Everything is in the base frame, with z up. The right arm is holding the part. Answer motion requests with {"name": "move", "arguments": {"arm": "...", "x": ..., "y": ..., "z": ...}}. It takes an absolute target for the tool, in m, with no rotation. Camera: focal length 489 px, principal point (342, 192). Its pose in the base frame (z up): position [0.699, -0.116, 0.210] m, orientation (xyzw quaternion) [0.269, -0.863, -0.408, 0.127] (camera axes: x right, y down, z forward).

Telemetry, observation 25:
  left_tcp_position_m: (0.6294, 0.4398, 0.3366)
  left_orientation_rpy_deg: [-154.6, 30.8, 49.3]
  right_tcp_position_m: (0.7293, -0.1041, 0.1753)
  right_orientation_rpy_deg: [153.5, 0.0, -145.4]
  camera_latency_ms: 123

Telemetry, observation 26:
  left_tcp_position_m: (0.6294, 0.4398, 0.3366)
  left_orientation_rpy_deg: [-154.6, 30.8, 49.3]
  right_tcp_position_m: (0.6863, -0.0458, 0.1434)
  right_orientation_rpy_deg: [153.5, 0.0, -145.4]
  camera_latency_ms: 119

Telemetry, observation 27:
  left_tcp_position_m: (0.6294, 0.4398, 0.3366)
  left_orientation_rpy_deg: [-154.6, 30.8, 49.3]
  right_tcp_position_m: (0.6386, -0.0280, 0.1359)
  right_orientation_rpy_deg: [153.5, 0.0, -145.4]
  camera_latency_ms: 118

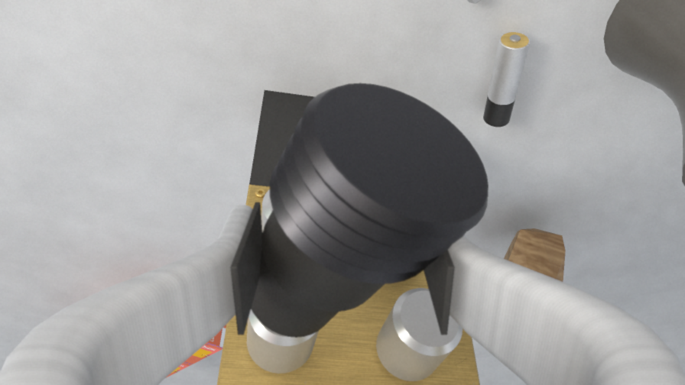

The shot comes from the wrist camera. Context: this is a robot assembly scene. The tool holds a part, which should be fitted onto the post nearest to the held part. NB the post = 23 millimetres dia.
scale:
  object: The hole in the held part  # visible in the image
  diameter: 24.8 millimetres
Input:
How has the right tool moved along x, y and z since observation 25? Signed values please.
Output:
(-0.0907, 0.0761, -0.0394)
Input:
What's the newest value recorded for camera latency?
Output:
118 ms
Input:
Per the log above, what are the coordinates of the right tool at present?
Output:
(0.6386, -0.0280, 0.1359)
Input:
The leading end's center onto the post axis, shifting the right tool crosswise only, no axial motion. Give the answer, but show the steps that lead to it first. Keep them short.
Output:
Now at (0.6386, -0.0280, 0.1359)
Move by (0.0004, 0.0002, -0.0002)
x: 0.6386 + 0.0004 = 0.6390
y: -0.0280 + 0.0002 = -0.0278
z: 0.1359 - 0.0002 = 0.1357
Answer: {"name": "move", "arguments": {"arm": "right", "x": 0.6390, "y": -0.0278, "z": 0.1357}}
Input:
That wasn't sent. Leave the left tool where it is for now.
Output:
{"name": "move", "arguments": {"arm": "left", "x": 0.6294, "y": 0.4398, "z": 0.3366}}
